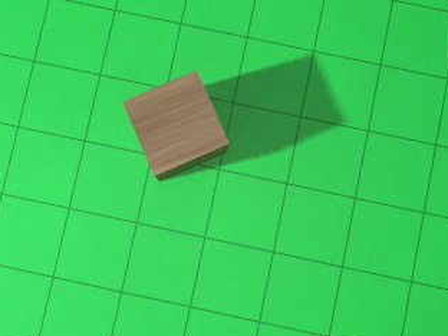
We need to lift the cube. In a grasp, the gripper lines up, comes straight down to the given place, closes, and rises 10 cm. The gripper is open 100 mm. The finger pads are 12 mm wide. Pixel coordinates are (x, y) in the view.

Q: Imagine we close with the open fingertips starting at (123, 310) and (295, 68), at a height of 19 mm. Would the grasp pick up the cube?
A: No
